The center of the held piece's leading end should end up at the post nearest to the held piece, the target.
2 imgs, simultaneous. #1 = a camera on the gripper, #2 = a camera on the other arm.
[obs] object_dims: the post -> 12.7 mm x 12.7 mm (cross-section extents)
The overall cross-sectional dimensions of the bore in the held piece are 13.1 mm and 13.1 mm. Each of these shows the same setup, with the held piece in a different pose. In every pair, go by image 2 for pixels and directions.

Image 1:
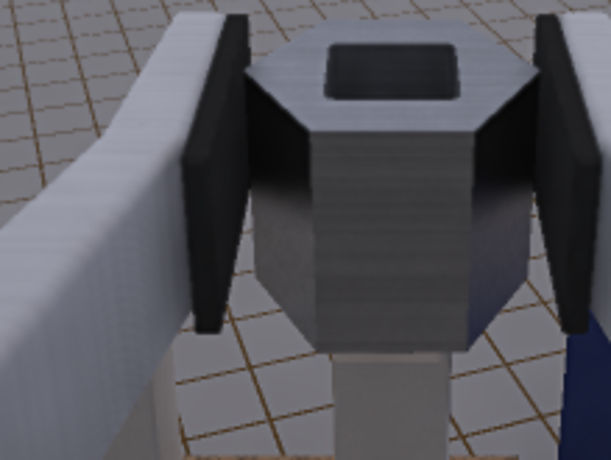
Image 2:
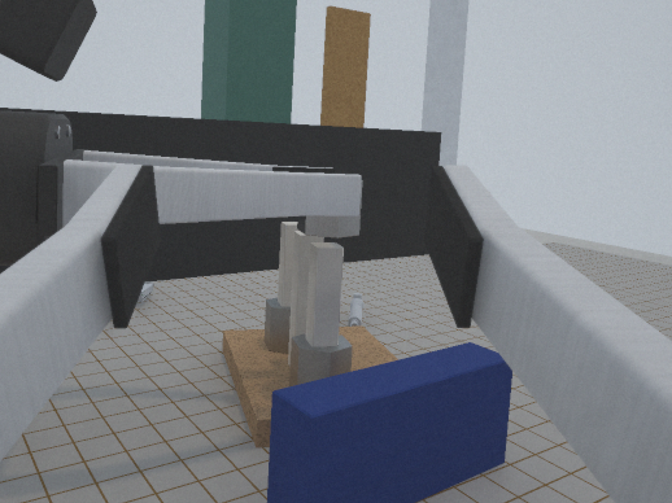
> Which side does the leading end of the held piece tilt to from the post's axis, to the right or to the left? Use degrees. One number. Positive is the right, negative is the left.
0.0
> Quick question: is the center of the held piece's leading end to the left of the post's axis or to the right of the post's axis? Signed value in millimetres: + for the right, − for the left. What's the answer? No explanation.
0.0
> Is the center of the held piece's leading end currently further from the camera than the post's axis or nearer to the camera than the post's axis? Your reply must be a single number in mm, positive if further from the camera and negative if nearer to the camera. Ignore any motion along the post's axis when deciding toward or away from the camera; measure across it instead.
0.0
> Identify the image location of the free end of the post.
[327, 245]
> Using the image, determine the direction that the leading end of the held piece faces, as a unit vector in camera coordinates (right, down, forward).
[-0.05, 0.99, 0.10]

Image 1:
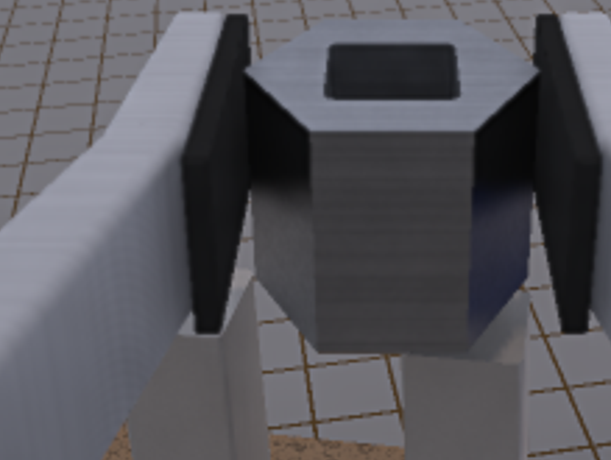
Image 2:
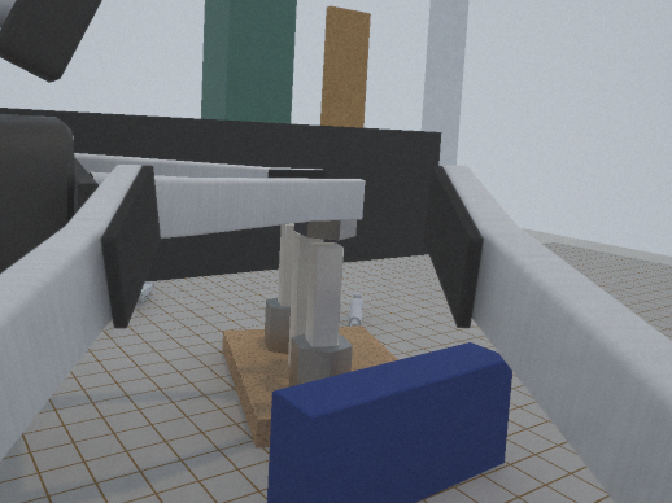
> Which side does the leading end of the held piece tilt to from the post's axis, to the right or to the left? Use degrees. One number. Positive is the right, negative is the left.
-0.9
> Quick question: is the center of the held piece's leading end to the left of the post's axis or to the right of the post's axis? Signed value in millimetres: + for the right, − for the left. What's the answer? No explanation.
-1.4
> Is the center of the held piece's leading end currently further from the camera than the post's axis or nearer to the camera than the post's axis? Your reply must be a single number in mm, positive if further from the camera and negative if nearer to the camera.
8.2
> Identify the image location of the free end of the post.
[327, 245]
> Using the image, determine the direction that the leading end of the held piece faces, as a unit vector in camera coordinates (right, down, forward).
[-0.06, 0.99, 0.13]

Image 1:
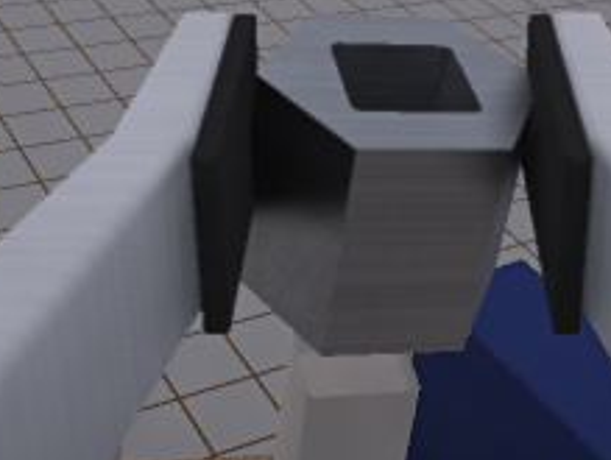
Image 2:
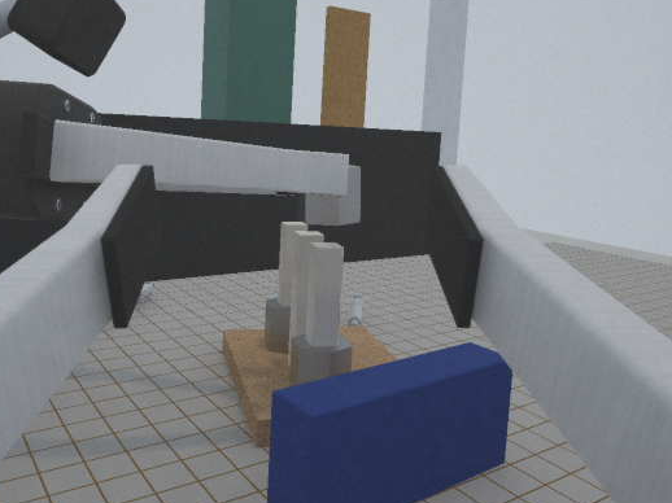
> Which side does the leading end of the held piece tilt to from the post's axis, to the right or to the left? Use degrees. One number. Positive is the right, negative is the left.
2.8
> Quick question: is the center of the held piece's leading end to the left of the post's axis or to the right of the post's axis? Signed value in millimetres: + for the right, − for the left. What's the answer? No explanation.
0.1
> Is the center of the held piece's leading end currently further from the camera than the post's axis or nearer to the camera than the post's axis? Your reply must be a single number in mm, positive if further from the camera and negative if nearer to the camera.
-0.1
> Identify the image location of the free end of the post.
[327, 245]
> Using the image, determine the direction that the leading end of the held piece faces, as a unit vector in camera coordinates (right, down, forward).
[0.00, 0.99, 0.11]

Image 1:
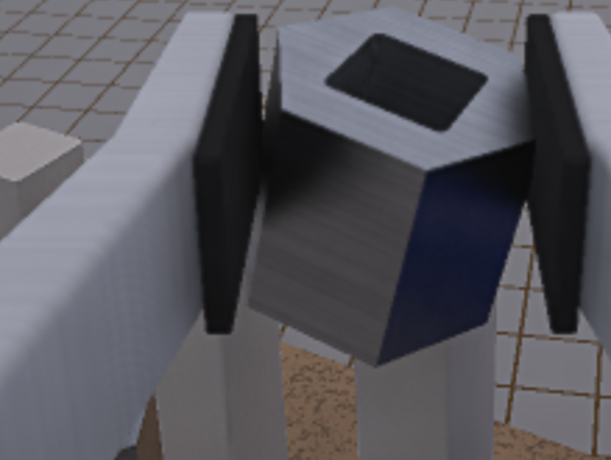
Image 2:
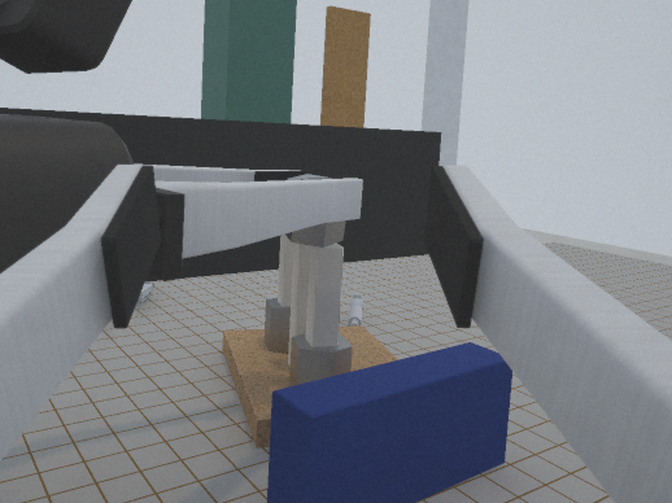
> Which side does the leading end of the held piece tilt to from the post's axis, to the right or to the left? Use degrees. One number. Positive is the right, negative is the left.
-4.4
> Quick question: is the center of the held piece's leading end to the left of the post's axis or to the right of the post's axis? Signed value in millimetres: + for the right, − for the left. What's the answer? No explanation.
-7.4
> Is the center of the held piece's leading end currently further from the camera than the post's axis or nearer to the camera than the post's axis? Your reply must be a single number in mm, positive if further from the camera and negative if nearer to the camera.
2.2
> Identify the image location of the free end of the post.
[327, 245]
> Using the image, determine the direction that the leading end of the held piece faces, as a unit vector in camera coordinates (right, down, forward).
[-0.12, 0.94, 0.32]
